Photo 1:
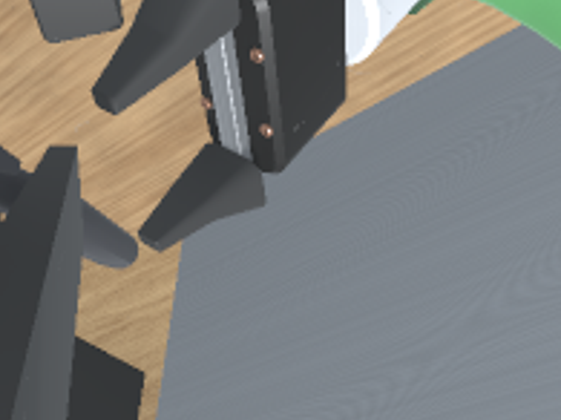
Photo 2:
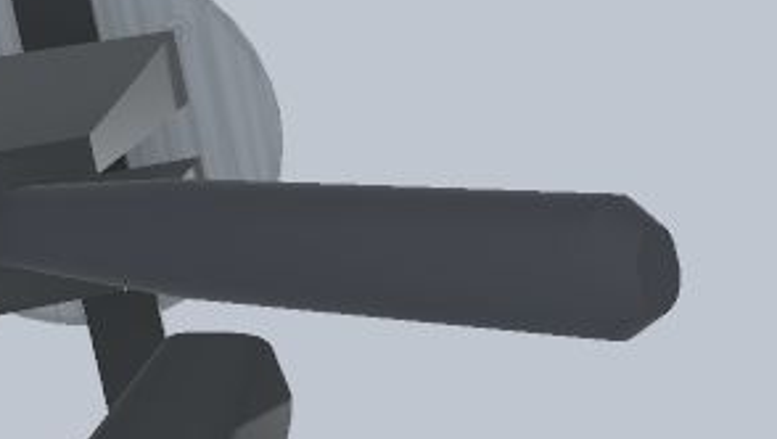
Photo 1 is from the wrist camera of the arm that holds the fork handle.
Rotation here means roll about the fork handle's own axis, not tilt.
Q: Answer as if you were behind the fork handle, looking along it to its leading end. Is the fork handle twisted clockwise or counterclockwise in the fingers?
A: Clockwise
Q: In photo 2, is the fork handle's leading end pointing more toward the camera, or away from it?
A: Toward
